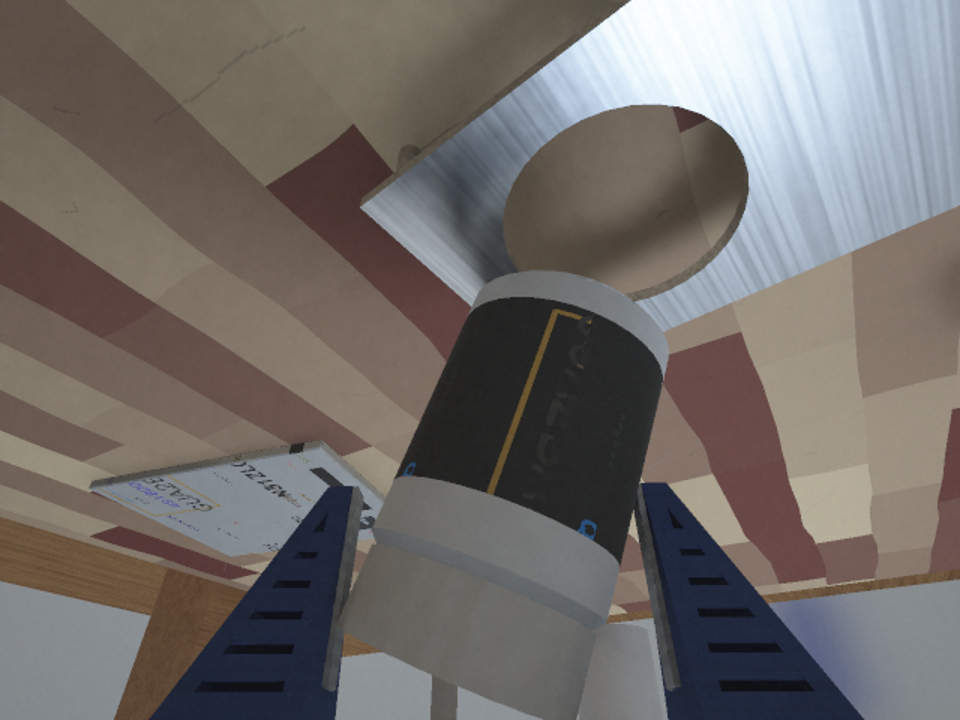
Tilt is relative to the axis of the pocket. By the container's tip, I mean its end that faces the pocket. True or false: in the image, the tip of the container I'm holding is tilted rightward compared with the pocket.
True
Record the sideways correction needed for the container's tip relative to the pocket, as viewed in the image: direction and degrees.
Left, 22°
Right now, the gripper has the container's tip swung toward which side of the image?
Right
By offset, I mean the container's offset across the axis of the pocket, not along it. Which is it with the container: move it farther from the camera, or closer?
Move it closer to the camera, 13 mm.
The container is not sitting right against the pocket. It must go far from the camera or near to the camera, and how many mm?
Near to the camera, by 13 mm.
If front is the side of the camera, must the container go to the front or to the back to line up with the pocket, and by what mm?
To the front, 13 mm.
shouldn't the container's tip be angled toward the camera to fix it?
no
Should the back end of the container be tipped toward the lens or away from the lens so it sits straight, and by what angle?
Toward the lens, 4°
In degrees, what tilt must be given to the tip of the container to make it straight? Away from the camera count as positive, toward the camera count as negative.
+4°
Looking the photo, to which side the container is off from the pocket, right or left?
Left
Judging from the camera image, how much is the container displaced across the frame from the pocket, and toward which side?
14 mm toward the left
